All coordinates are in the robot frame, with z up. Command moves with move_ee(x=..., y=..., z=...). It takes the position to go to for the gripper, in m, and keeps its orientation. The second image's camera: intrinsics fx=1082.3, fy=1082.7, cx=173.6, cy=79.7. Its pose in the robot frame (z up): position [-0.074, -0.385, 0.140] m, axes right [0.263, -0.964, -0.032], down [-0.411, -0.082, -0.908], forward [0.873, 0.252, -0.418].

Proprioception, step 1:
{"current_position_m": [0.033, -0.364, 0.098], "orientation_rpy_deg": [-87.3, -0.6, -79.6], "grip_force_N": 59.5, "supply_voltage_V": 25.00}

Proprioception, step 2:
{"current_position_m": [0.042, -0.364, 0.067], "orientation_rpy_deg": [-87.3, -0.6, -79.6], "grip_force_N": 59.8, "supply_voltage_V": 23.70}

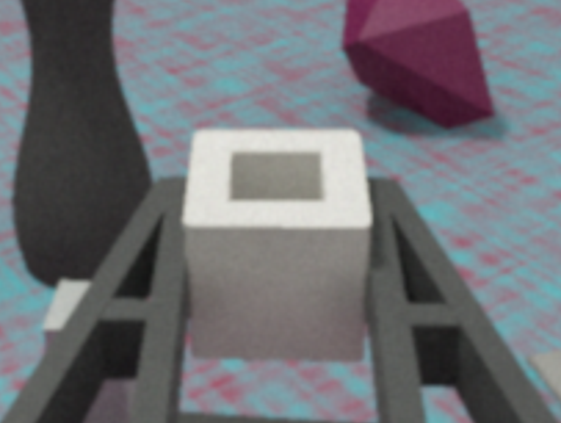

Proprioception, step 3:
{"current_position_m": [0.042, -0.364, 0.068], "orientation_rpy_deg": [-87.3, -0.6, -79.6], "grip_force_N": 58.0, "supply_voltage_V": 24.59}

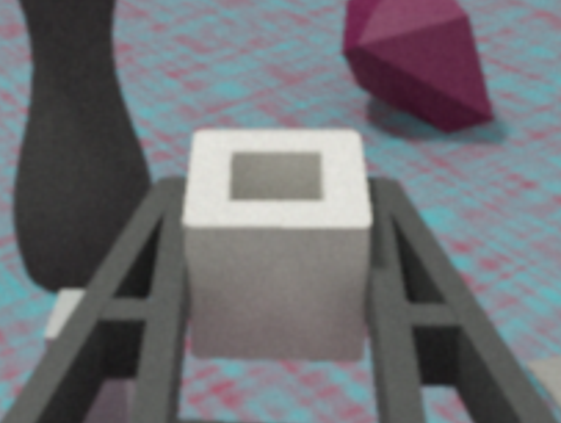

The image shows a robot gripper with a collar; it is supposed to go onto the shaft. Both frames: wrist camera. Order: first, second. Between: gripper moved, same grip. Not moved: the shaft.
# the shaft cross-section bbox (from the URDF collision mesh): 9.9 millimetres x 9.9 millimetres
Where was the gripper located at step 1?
[0.033, -0.364, 0.098]

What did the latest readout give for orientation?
[-87.3, -0.6, -79.6]

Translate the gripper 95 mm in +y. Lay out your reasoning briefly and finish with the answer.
Now at [0.042, -0.364, 0.068]
Move by [0.000, 0.095, 0.000]
x: 0.042 + 0.000 = 0.042
y: -0.364 + 0.095 = -0.269
z: 0.068 + 0.000 = 0.068
So: move_ee(x=0.042, y=-0.269, z=0.068)
